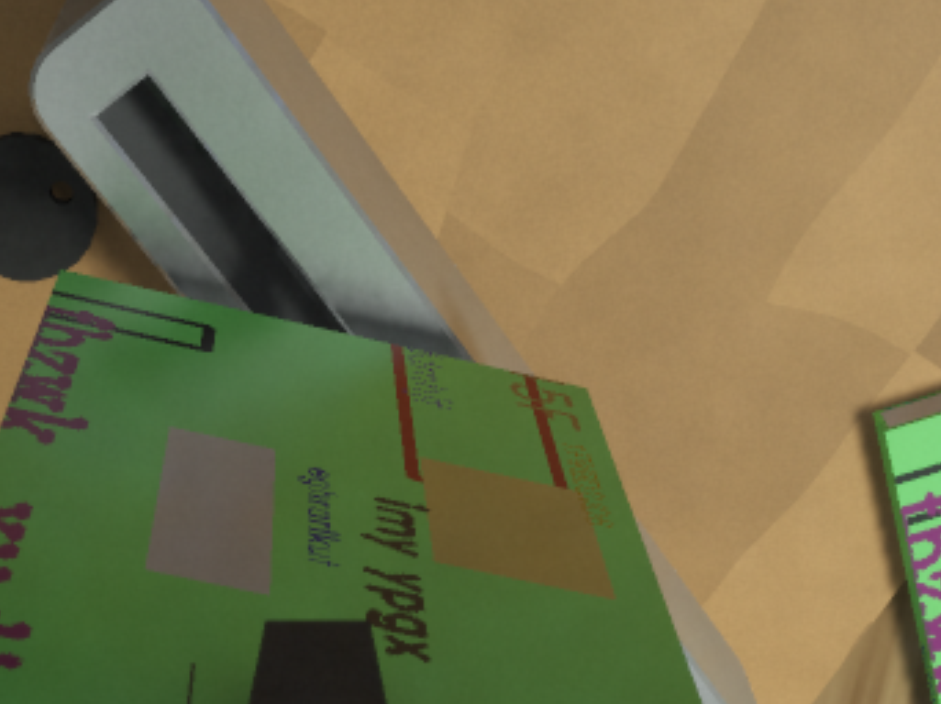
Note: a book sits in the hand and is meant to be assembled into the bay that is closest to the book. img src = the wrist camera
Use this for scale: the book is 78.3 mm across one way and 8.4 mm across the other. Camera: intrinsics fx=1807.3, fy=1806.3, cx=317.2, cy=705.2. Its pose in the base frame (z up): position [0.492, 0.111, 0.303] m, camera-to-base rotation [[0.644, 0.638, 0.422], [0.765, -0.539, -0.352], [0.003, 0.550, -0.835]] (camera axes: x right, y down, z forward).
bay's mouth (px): (291, 313)
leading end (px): (321, 356)
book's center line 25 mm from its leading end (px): (323, 421)
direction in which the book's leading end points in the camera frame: [0.00, -0.51, 0.86]
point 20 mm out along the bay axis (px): (289, 365)
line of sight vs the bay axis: 21 degrees
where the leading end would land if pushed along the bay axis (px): (321, 326)
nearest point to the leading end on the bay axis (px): (290, 343)
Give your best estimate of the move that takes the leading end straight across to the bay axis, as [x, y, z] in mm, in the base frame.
[-4.6, -2.1, 0.0]
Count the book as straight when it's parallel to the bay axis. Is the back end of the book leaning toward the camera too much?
Yes
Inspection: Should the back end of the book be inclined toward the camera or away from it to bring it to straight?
The back end should be inclined 3° away from the camera.
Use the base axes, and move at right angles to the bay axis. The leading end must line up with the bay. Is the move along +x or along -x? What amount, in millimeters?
4.6 mm -x
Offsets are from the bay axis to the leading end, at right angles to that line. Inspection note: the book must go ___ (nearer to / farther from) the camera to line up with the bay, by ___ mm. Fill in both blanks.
Nearer to, 2.1 mm
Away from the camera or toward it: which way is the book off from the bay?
away
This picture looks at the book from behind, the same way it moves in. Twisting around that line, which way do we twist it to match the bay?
Clockwise.
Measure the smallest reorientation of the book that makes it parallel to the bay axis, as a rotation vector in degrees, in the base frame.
[2, 2, 0]
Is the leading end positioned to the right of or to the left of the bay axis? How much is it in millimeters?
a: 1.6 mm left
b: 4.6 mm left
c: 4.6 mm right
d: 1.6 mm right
c
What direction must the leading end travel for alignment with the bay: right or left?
left
